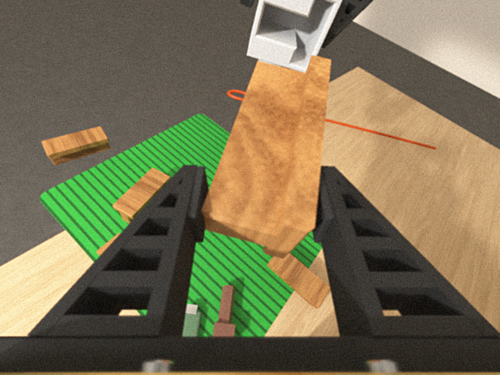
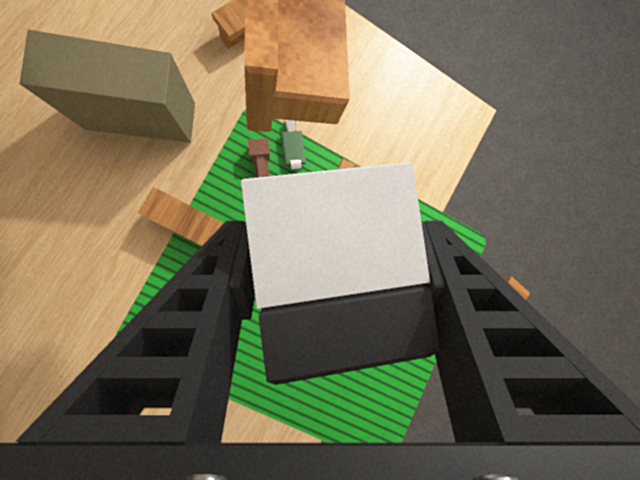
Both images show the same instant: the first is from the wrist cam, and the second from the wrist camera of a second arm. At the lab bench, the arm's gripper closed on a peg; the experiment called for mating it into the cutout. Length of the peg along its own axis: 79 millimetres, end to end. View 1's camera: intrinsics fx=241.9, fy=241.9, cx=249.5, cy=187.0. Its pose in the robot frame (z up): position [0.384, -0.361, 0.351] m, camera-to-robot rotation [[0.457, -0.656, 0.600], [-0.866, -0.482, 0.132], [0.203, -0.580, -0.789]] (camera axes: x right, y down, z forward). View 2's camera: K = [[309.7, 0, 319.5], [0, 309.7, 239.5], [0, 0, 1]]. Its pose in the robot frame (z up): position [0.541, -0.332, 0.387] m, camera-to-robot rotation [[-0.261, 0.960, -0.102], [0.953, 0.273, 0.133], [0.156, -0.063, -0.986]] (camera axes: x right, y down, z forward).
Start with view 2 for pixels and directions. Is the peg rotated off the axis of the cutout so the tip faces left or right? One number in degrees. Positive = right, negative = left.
-6
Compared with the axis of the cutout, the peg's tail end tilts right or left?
Right
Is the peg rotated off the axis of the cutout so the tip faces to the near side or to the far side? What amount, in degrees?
Near side, 9 degrees
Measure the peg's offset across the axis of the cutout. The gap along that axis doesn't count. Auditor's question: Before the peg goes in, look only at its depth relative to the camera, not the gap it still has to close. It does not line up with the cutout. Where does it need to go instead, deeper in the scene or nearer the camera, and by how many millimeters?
Nearer the camera, 11.5 mm
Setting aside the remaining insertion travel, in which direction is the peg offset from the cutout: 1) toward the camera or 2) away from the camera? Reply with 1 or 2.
2
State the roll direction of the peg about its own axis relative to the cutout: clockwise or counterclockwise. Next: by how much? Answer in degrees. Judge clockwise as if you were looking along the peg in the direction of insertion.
Counterclockwise, 6 degrees
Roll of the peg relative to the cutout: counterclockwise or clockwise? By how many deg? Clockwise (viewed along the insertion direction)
Counterclockwise, 6 degrees
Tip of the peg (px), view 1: (287, 80)
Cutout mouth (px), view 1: (290, 30)
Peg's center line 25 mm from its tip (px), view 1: (278, 116)
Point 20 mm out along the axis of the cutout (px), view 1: (291, 47)
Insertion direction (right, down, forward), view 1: [0.08, -0.79, 0.61]
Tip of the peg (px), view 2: (296, 110)
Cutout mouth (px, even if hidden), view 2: (319, 188)
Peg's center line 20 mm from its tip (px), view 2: (295, 54)
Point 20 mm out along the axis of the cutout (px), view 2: (310, 116)
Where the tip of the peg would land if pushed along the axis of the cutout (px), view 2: (307, 197)
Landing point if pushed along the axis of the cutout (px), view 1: (286, 54)
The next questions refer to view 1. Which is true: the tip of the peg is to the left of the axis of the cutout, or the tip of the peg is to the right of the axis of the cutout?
Left
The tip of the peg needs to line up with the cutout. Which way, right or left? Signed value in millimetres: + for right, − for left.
2.6
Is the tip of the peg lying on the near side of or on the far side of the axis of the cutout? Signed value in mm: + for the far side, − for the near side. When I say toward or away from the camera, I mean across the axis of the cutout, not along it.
11.8
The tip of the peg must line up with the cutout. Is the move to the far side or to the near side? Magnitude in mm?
Near side, 11.8 mm
